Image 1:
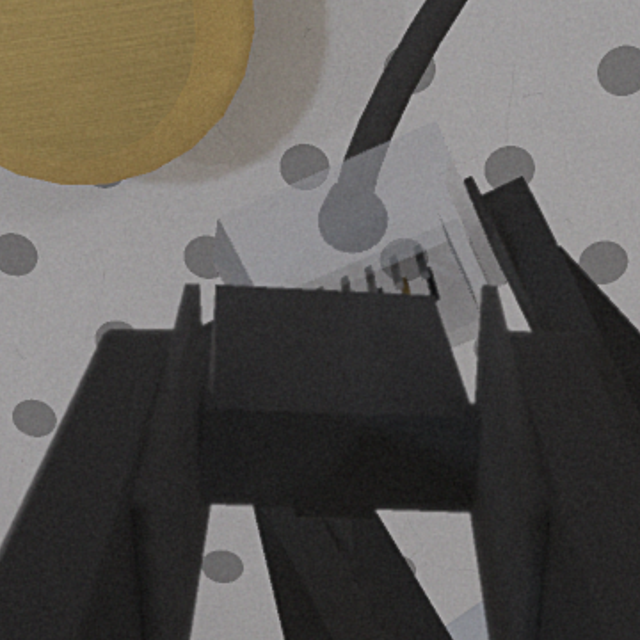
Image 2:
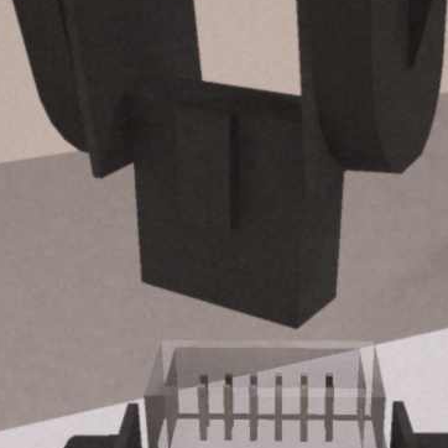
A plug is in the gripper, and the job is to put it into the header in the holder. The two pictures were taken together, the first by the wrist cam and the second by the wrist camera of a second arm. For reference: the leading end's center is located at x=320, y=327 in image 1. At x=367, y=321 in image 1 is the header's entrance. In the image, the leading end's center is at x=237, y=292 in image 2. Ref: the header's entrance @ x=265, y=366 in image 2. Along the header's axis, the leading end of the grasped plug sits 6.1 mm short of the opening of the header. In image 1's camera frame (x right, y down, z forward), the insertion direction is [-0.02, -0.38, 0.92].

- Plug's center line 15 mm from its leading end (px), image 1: x=336, y=430
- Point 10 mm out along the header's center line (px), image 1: x=375, y=376
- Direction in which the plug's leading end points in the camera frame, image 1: [-0.07, -0.42, 0.90]
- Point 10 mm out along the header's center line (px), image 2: x=265, y=270
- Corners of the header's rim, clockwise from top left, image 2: x=175, y=347, x=359, y=348, x=366, y=388, x=163, y=386
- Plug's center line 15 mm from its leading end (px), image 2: x=236, y=141
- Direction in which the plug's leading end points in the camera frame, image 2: [-0.01, 0.87, 0.50]
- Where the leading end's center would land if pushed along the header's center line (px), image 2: x=238, y=347
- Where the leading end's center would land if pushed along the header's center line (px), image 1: x=318, y=296

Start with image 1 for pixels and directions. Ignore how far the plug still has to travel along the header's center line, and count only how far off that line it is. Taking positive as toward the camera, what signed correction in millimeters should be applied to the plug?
-3.0 mm

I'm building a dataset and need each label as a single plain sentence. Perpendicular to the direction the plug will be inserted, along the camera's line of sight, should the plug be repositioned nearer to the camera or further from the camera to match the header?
It should be repositioned further from the camera.

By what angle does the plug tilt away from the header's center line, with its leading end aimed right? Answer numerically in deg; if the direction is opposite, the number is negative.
-2

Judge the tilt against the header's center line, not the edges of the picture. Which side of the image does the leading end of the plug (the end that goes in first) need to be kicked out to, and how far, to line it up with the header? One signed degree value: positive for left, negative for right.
-2°

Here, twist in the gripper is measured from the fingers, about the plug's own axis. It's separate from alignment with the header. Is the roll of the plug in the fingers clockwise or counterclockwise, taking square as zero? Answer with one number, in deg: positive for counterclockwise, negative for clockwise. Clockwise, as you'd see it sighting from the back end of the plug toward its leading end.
-6

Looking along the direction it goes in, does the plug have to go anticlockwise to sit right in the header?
Yes

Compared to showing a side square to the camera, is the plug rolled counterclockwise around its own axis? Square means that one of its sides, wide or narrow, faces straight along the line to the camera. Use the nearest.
No

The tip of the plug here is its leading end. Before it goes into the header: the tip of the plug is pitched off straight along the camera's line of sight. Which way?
Toward the lens

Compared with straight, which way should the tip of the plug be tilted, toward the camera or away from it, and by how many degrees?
Away from the camera, 3°

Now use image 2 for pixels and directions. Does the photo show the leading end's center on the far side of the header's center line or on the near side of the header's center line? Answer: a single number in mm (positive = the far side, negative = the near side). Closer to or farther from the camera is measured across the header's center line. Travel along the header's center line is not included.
4.3

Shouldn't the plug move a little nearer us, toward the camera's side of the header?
Yes
